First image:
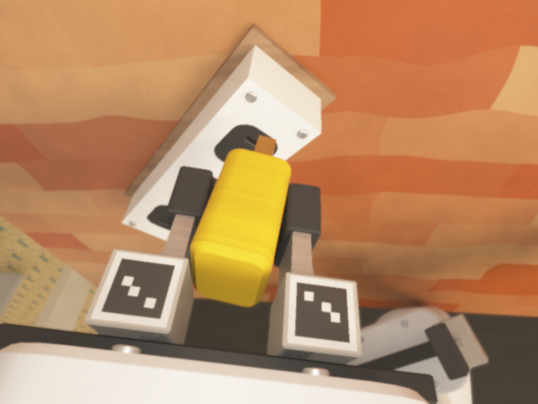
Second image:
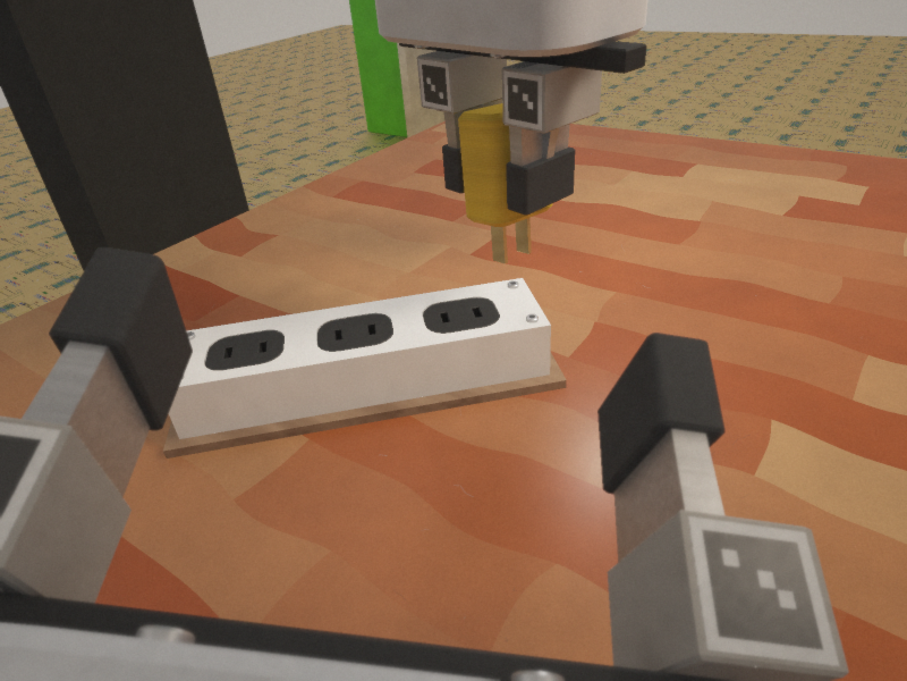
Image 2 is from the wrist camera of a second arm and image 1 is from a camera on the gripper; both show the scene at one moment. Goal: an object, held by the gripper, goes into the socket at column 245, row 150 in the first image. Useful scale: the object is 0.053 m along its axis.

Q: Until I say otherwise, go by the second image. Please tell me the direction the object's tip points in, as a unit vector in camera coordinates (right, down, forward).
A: [0.10, 0.89, 0.45]

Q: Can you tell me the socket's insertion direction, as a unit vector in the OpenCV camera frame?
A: [0.08, 0.82, 0.56]

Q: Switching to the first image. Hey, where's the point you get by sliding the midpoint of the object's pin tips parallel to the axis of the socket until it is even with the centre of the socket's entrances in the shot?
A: [269, 117]

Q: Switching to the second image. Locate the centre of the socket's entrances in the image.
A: [460, 314]

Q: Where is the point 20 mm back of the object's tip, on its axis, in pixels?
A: [509, 204]

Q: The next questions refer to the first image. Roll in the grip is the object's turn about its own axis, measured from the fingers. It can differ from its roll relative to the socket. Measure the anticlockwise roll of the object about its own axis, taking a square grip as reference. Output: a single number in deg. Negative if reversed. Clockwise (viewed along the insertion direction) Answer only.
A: 0

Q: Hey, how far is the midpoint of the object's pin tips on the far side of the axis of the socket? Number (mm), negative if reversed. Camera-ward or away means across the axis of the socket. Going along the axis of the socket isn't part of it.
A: -20.5

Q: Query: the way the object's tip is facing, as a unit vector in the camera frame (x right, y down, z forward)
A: [0.18, -0.74, 0.64]

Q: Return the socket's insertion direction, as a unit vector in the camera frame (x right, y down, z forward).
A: [0.08, -0.80, 0.59]

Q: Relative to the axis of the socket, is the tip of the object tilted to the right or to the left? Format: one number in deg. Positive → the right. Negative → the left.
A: 6

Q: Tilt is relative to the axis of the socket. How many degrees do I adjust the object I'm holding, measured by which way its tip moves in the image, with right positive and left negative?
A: -6°

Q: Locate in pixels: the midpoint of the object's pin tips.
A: [265, 151]

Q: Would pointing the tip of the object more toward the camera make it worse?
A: No

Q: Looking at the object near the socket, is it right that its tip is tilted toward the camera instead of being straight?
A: No

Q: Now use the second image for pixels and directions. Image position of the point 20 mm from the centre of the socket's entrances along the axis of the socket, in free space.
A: [457, 268]

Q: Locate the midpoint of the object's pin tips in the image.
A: [512, 257]

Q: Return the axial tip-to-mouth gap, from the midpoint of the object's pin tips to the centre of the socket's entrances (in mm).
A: 19.1

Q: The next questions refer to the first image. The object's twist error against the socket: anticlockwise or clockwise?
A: The twist error is anticlockwise.

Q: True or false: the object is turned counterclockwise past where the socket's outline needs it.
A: True

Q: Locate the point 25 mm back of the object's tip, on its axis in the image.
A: [250, 201]

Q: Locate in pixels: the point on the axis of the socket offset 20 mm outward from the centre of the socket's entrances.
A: [239, 184]

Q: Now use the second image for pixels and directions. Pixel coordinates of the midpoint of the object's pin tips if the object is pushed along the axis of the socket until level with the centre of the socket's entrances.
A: [513, 301]
